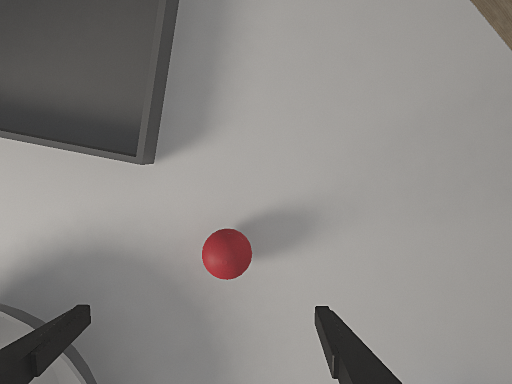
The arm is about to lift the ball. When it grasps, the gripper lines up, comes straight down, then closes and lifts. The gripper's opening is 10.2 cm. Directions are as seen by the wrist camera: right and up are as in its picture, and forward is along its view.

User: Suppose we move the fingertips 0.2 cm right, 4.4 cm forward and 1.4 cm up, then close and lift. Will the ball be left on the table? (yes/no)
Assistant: yes
